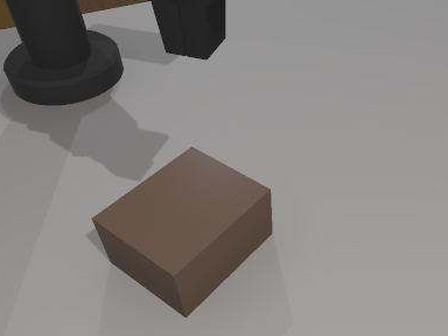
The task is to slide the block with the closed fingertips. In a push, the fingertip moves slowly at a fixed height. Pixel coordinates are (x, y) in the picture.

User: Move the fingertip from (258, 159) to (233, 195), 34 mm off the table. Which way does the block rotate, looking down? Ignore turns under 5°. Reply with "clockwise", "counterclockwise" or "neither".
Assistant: clockwise
